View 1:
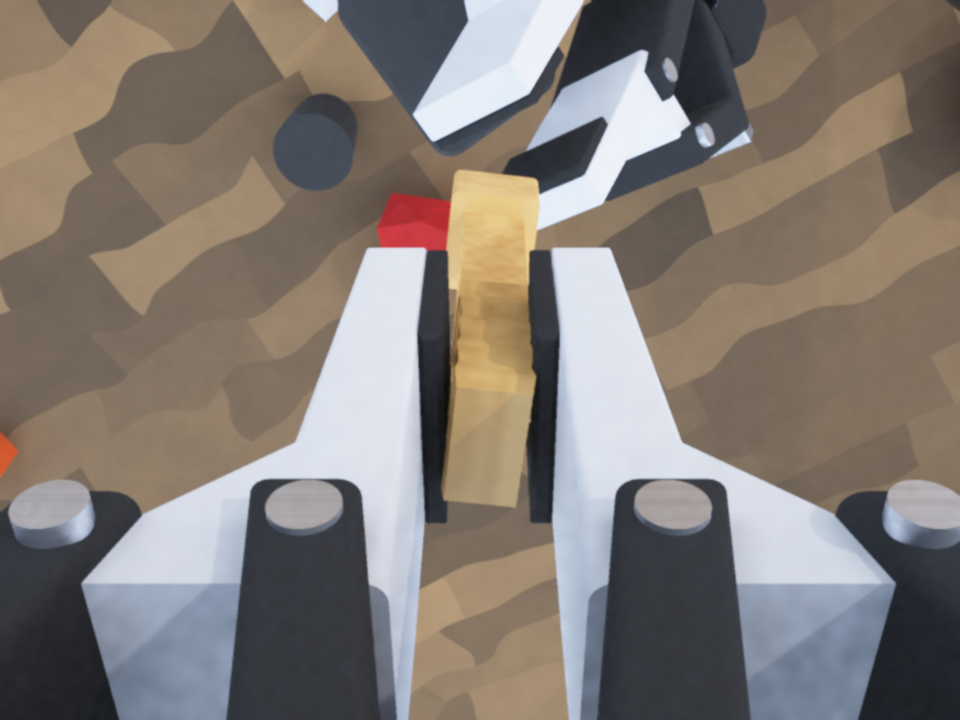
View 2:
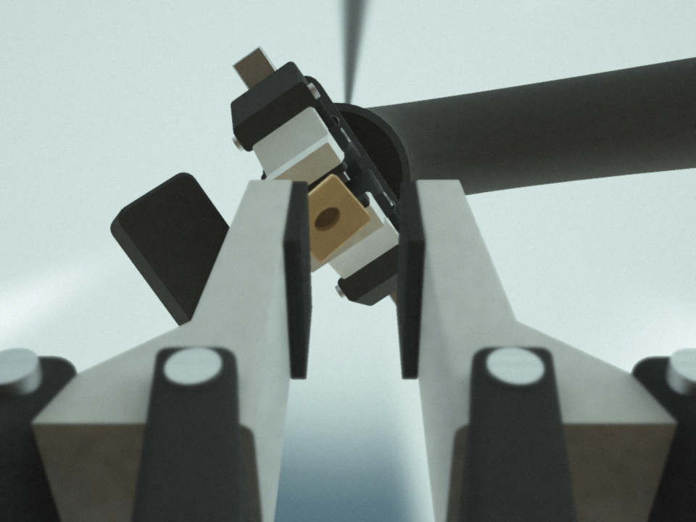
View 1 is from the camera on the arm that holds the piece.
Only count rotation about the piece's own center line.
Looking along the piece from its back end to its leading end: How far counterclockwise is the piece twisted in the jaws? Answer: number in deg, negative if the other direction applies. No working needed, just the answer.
-7
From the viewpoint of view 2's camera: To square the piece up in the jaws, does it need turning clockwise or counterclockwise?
clockwise
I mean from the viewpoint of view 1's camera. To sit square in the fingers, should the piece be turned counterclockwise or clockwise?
counterclockwise
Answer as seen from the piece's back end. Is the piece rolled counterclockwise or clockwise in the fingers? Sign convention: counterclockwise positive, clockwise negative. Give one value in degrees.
-7
